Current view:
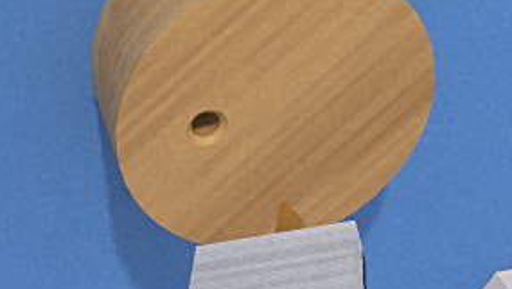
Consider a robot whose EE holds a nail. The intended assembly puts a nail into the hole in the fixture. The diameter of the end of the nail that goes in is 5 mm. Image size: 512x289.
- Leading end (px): [283, 201]
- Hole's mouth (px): [207, 128]
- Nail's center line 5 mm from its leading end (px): [288, 221]
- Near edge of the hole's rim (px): [202, 117]
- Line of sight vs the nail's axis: 36 degrees
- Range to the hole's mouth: 20.3 cm
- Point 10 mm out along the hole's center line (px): [222, 161]
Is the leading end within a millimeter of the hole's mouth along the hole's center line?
No
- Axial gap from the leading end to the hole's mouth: 29.2 mm
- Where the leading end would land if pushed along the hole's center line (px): [230, 98]
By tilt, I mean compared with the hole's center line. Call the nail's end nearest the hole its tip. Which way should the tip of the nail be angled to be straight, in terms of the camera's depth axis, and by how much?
Toward the camera, 8°
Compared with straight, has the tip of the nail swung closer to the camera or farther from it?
farther
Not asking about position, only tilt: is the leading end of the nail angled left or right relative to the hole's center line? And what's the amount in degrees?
Right, 7 degrees
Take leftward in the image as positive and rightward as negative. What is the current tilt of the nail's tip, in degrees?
-7°
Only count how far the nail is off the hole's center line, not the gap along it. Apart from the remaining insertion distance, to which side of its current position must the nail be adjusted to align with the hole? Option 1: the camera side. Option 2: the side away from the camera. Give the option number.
2
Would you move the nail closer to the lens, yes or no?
No
